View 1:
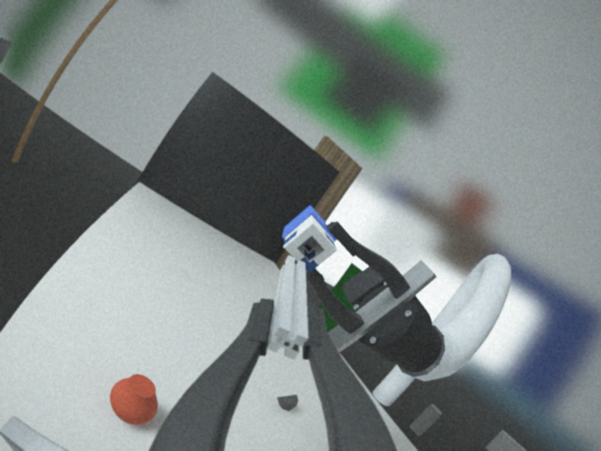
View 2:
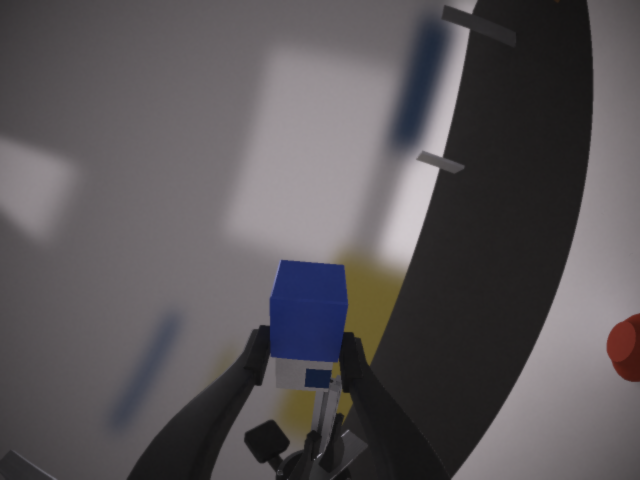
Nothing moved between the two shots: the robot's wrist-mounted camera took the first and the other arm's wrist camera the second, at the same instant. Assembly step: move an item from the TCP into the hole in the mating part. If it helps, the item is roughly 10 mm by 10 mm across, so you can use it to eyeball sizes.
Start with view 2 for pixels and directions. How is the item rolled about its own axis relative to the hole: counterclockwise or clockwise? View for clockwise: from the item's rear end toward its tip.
Counterclockwise
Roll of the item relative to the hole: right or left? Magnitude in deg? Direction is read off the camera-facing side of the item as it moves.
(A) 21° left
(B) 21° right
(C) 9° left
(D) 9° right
A
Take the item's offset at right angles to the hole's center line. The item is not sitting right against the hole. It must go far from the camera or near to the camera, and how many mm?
Near to the camera, by 1 mm.
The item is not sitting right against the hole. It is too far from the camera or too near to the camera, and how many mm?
Too far from the camera, by 1 mm.
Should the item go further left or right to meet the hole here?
left
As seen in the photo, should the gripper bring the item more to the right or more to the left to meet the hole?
It should bring it more to the left.
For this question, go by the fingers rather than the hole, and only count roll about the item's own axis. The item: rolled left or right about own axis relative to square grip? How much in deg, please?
22° right
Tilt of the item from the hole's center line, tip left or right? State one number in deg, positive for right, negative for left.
0
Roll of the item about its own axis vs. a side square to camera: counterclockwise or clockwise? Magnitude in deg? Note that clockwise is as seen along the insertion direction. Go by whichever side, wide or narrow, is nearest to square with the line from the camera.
13° counterclockwise
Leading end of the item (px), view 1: [292, 266]
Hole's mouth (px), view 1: [310, 249]
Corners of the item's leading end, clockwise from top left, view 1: [288, 255], [305, 263], [296, 277], [280, 270]
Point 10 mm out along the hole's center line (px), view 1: [311, 254]
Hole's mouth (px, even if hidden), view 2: [303, 371]
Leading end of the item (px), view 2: [331, 381]
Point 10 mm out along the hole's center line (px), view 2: [302, 384]
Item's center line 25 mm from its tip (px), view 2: [325, 409]
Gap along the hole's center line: 6 mm
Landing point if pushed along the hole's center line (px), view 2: [332, 372]
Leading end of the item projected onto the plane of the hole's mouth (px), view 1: [293, 262]
